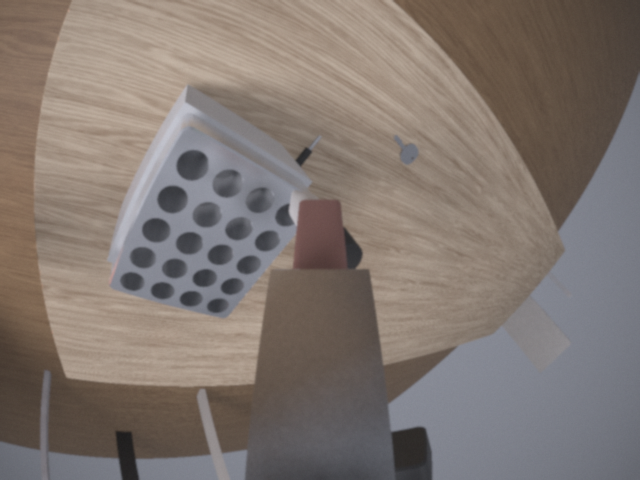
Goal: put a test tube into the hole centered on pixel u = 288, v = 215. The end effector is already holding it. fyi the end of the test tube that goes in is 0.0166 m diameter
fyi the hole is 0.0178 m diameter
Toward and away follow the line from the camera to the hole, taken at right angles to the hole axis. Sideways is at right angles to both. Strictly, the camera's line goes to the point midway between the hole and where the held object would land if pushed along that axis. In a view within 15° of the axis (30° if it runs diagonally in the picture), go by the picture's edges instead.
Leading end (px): (295, 193)
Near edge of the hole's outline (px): (282, 205)
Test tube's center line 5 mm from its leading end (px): (298, 197)
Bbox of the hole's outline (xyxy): [275, 203, 301, 226]
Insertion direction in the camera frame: [-0.39, -0.61, 0.69]
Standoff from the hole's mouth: 15.0 mm
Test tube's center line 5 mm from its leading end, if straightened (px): (298, 197)
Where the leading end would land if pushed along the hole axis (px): (286, 181)
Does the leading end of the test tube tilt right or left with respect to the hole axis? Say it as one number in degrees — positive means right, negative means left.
0.0
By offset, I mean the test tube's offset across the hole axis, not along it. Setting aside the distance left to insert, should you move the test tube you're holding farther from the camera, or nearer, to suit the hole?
Farther
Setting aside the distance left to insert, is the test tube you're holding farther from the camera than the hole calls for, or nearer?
Nearer
